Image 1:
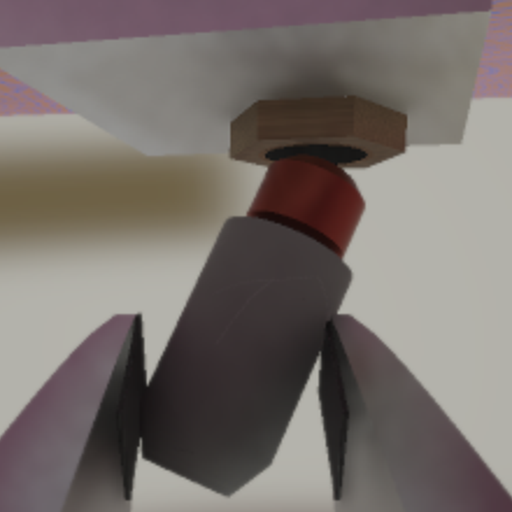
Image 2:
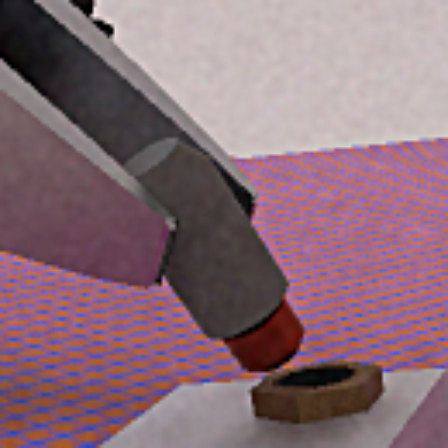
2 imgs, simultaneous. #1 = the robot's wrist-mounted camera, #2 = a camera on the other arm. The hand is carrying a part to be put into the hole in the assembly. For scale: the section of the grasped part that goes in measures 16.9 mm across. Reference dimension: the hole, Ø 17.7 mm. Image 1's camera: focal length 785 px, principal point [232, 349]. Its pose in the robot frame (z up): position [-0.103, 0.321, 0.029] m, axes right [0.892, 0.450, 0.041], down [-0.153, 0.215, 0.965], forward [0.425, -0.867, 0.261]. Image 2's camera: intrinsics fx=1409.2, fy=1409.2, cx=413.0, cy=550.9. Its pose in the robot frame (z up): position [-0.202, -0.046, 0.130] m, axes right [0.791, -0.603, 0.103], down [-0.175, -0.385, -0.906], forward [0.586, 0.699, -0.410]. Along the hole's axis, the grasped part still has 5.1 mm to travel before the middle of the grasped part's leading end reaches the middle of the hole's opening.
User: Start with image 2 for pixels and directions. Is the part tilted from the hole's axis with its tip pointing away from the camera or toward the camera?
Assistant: Away

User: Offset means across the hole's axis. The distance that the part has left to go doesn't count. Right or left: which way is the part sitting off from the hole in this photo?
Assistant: left

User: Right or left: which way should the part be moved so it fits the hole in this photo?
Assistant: right

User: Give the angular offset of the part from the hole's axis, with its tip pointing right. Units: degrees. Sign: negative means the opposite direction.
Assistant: 22.3

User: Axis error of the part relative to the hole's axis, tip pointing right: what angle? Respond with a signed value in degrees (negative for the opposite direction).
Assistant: 22.3

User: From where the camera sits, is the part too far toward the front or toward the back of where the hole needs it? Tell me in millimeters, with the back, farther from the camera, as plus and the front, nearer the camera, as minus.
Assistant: +5.2 mm

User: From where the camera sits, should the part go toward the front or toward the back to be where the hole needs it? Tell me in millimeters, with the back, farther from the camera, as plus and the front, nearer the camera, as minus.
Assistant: -5.2 mm
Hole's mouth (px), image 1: [315, 155]
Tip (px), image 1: [322, 175]
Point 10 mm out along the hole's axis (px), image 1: [314, 214]
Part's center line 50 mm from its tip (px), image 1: [192, 462]
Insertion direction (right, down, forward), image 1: [0.01, -1.00, -0.04]
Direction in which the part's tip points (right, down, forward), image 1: [0.41, -0.90, 0.16]
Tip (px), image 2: [277, 355]
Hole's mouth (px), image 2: [316, 377]
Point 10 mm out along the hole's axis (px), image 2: [309, 333]
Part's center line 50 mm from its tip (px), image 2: [154, 169]
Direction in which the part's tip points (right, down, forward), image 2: [0.46, 0.69, 0.56]
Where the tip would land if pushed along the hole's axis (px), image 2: [281, 377]
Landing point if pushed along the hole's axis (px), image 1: [323, 143]

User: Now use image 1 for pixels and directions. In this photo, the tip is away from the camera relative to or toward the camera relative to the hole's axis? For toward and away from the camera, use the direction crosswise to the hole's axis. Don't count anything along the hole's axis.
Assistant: Toward

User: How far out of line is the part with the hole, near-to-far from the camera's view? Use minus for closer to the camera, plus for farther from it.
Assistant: -9.2 mm
